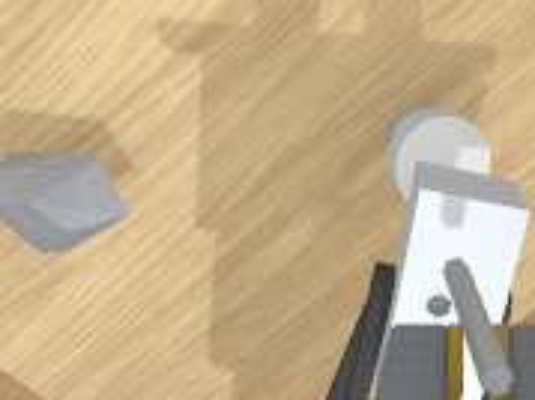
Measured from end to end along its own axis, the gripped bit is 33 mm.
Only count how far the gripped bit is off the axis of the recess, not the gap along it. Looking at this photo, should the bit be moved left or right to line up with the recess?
It should be moved left.
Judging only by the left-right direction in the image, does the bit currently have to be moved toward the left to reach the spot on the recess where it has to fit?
Yes
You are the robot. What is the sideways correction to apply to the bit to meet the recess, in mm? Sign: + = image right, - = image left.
-3.0 mm
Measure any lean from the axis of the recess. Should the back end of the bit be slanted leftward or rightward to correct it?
It should be slanted leftward.
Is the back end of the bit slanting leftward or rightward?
It slants rightward.
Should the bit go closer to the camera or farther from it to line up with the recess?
Farther
